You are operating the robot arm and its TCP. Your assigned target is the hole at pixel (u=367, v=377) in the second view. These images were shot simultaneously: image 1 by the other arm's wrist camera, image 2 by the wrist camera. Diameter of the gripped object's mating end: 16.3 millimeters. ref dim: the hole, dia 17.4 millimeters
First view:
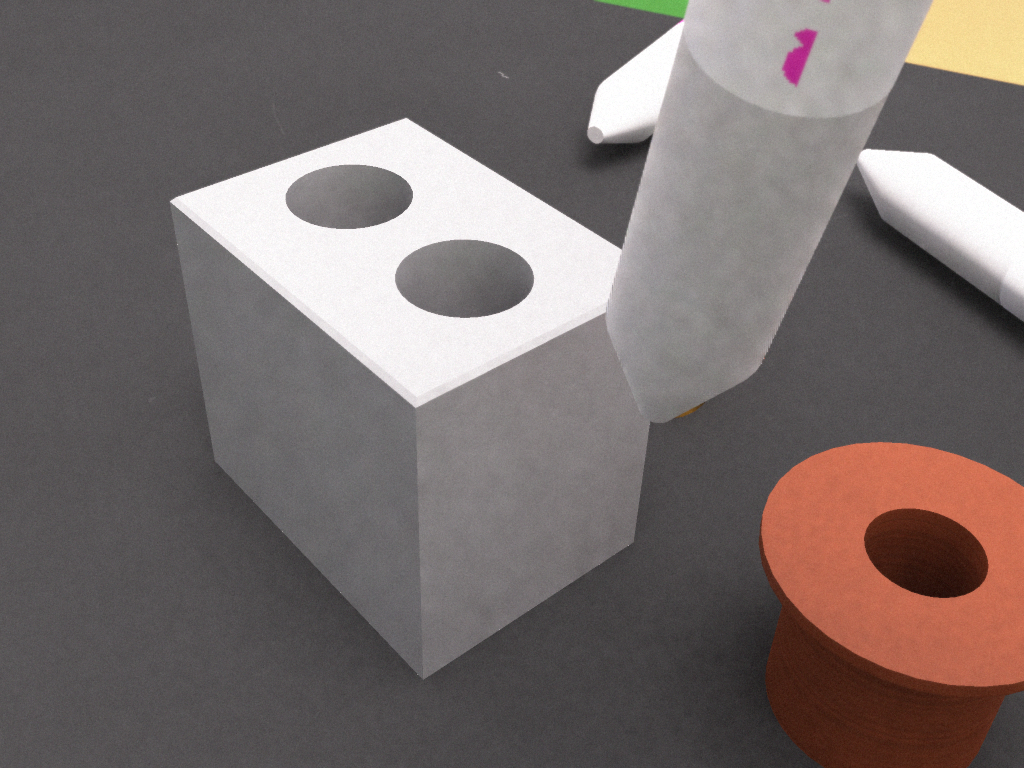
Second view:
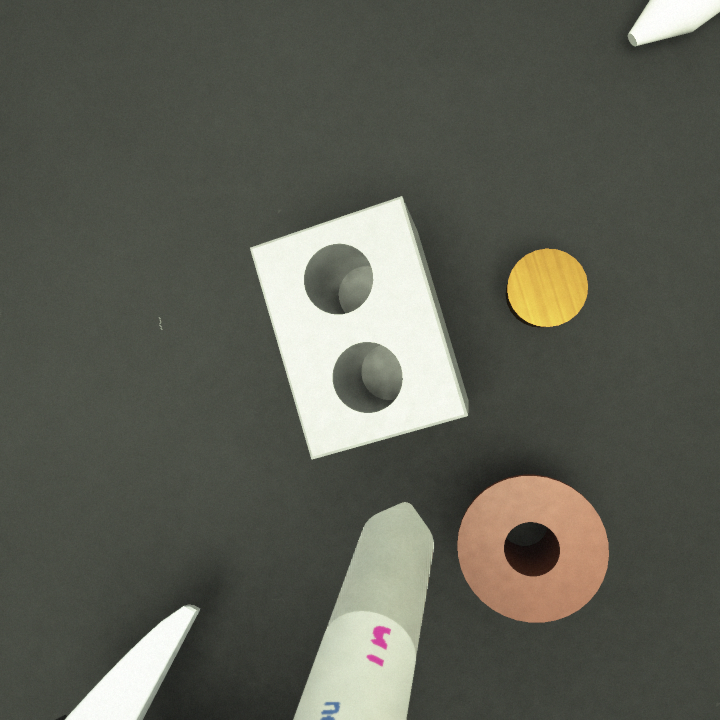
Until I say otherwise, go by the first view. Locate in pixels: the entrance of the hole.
[464, 276]
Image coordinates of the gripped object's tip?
[656, 407]
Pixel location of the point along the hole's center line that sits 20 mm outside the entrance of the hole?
[465, 130]
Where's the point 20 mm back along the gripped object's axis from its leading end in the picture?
[700, 289]
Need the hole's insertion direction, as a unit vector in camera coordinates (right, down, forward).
[-0.03, 0.77, 0.63]
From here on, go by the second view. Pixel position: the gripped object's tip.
[405, 509]
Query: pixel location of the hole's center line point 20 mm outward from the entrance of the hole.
[353, 381]
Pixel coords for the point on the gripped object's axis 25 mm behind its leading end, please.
[389, 570]
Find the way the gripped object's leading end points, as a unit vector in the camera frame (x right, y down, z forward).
[0.19, -0.29, 0.94]
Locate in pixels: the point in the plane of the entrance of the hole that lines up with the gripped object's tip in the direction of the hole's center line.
[405, 509]
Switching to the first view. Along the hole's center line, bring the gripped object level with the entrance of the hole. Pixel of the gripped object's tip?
[656, 412]
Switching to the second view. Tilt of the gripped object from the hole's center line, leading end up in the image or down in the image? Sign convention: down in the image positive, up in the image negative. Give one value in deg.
-16
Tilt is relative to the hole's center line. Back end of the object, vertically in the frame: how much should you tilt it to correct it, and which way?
16°, up
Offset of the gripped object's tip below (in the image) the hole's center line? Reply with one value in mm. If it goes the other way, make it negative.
32
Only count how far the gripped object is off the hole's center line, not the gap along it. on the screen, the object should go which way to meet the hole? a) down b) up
b
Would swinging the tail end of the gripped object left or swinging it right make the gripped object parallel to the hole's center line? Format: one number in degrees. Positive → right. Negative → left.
2
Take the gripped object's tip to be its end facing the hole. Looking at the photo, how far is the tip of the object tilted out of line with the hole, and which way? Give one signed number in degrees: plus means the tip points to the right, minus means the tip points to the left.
2°
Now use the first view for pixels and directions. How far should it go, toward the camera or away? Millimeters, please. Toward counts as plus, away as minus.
-24 mm
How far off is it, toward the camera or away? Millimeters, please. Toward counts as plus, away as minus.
+24 mm
